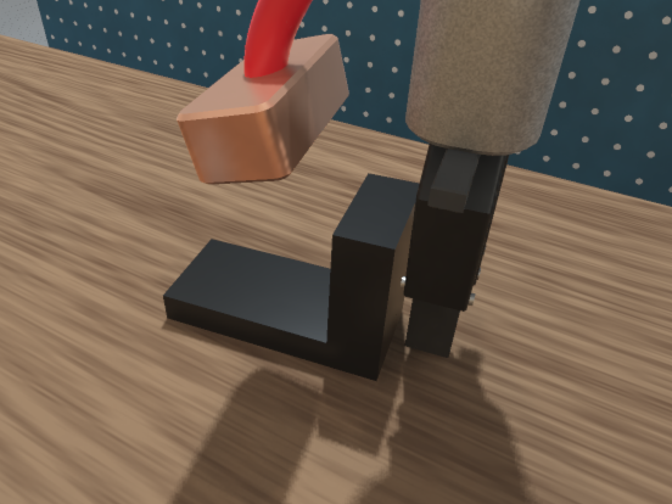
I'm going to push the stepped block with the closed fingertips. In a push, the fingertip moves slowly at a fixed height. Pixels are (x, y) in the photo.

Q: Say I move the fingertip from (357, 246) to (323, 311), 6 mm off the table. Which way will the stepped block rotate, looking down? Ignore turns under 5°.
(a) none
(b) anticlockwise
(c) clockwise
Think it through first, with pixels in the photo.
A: In the photo, it goes mostly down.
The center of mass is at (324, 286). Projected to the push's height, it's at (322, 315).
The push's line passes through the center of mass.
Pushing down, through the center of mass, slides it with almost no turn.
Answer: a
